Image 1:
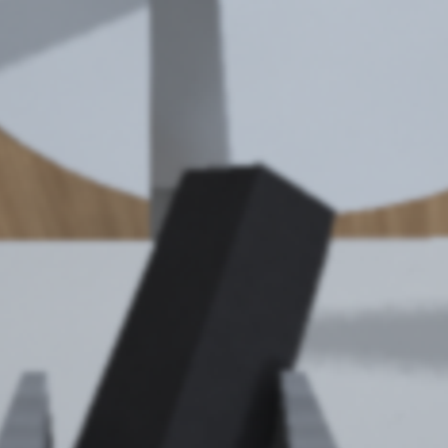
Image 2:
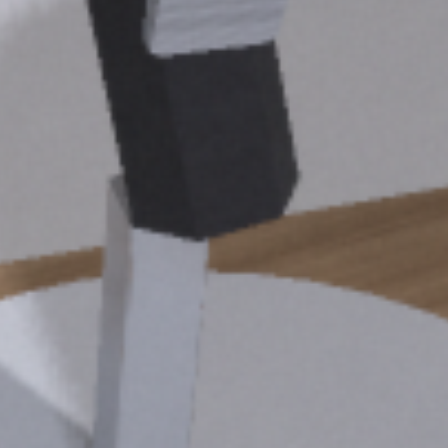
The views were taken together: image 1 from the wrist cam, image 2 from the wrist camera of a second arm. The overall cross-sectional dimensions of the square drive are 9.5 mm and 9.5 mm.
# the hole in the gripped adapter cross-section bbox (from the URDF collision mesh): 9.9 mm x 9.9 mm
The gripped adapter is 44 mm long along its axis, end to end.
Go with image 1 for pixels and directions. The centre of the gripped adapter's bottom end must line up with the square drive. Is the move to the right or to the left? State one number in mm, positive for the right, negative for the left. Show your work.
Leading end at [257, 213], square drive at [190, 215]
Gap along the axis ≈ 3.4 mm
Pushed straight on, it lands at [255, 189]
Its miss has a component of 65.9 px to the right
Scale that way ≈ 8.91 px/mm
Offset = 65.9 / 8.91 = 7.4 mm
So: -7.4
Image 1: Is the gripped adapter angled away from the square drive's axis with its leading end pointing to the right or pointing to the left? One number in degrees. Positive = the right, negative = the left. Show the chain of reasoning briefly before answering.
Leading end at [257, 213]
20 mm back along its center line: [202, 372]
If it were straight, that would be at [270, 366]
The difference has a component of 68.0 px to the left
At about 10.2 px/mm, that's 68.0 / 10.2 = 6.7 mm
Its tail end leans asin(6.7 / 20) = 20° that way, so its leading end points to the right
So: 20
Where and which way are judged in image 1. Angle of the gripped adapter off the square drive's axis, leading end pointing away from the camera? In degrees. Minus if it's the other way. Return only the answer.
-7
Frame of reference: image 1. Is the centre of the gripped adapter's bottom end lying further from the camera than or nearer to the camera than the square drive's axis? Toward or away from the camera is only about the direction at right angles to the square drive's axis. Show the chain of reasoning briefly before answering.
Image 1: leading end at [257, 213], square drive at [190, 215]
Image 2: leading end at [217, 204], square drive at [159, 196]
Let g be the gap along the axis, d the offset away from image 1's camera, and s the offset to the right in image 1
s ≈ 7.4 mm
In image 1 it looks -0.1 mm out along the axis: 0.75 g + 0.67 d - 0.02 s = -0.1
In image 2 it looks -0.5 mm out along the axis: 0.79 g - 0.26 d - 0.56 s = -0.5
Solving: g = 3.4 mm, d = -3.7 mm
So: Nearer
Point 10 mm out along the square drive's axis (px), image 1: [192, 284]
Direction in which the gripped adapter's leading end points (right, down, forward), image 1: [0.33, -0.76, 0.56]
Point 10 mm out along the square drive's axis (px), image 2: [164, 123]
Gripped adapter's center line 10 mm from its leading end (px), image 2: [201, 120]
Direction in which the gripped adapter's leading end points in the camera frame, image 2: [0.23, 0.92, 0.33]
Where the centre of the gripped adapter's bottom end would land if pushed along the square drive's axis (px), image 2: [215, 229]
